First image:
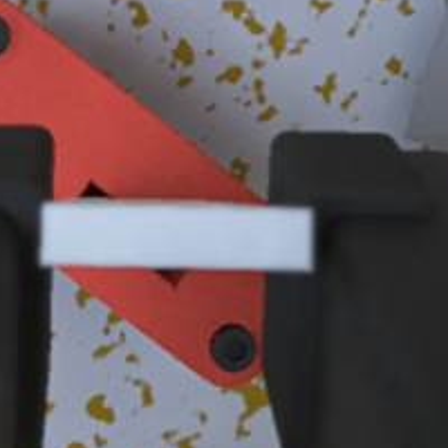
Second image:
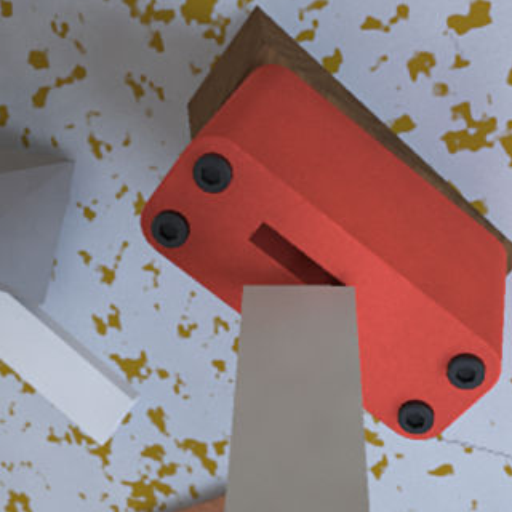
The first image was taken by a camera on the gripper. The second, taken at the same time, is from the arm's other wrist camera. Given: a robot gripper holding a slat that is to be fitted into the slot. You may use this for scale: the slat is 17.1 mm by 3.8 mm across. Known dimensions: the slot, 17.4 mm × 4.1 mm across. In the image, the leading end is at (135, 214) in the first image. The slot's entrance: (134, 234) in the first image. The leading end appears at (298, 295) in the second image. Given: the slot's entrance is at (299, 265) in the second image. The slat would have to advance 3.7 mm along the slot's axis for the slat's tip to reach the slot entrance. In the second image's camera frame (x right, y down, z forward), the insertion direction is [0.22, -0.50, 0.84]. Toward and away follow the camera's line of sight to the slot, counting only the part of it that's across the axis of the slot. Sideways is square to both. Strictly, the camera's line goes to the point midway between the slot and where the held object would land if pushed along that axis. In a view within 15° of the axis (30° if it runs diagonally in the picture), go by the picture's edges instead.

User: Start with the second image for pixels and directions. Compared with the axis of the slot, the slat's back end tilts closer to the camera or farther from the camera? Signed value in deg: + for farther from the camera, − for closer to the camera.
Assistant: 3
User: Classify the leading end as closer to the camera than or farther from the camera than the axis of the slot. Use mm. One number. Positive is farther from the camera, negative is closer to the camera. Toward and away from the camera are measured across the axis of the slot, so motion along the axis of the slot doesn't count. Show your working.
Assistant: The second image: leading end at (298, 295), slot at (299, 265)
The first image: leading end at (135, 214), slot at (134, 234)
Let g be the gap along the axis, d the offset away from the second image's camera, and s the offset to the right in the second image
s ≈ 1.8 mm
In the second image it looks 4.1 mm out along the axis: 0.47 g + 0.88 d - 0.01 s = 4.1
In the first image it looks -2.1 mm across the axis (down is positive): -0.96 d + 0.28 s = -2.1
Solving: g = 3.7 mm, d = 2.7 mm
Answer: 2.7
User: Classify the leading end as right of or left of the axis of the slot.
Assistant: right
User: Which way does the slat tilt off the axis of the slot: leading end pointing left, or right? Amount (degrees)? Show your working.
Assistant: Leading end at (298, 295)
30 mm back along its center line: (297, 426)
If it were straight, that would be at (253, 399)
The difference has a component of 51.5 px right
At about 7.65 px/mm, that's 51.5 / 7.65 = 6.7 mm
Its back end leans asin(6.7 / 30) = 13° that way, so its leading end points left
Answer: left, 13°
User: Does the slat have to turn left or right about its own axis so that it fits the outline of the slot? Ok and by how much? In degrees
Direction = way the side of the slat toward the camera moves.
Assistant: right, 36°
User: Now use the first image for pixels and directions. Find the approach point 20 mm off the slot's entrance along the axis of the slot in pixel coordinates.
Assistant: (172, 264)
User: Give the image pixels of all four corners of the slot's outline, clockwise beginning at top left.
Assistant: (91, 181), (195, 261), (176, 287), (72, 207)
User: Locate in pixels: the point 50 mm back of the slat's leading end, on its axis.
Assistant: (151, 223)
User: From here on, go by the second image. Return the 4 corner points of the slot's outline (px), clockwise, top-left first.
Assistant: (262, 222), (350, 290), (334, 308), (247, 240)
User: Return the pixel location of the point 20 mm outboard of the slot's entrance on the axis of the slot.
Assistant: (271, 327)
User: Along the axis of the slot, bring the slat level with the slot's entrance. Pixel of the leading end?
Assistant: (303, 284)
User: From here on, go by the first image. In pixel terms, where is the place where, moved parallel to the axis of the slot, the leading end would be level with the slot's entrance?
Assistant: (129, 210)
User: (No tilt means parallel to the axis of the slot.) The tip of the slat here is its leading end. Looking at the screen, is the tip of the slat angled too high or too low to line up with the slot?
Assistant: Too low
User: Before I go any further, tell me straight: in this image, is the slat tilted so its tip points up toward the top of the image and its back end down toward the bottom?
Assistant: No
